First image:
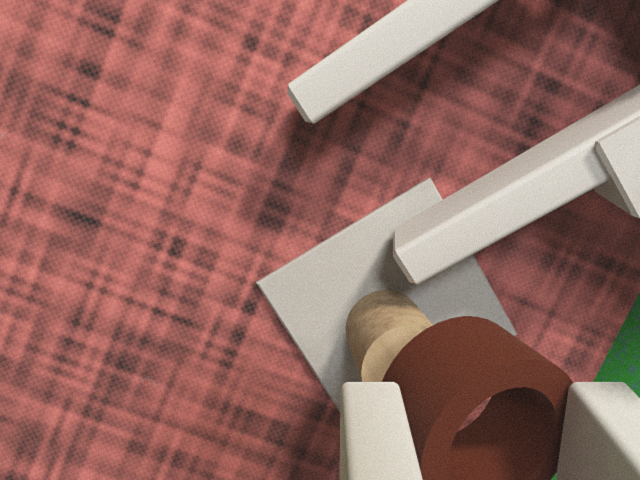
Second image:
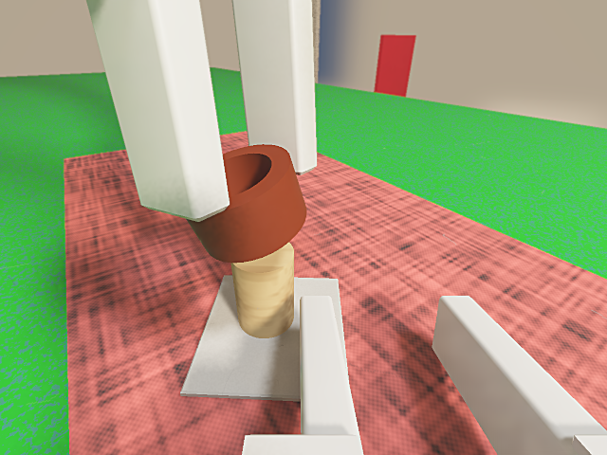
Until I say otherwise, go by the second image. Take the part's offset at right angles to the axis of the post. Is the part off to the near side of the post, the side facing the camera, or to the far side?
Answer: near

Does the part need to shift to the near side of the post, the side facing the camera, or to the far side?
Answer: far

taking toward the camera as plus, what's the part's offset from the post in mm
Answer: +5.7 mm

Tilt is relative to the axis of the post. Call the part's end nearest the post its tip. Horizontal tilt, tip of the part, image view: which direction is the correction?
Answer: Left

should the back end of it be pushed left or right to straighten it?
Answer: right

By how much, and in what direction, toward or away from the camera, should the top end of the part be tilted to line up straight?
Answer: 6° away from the camera

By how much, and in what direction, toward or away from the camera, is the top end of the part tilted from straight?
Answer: 6° toward the camera

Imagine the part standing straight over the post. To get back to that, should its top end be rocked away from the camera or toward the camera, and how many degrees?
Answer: Away from the camera, 6 degrees.

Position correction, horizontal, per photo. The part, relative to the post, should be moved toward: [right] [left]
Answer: Right

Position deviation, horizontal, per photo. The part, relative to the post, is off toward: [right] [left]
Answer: Left
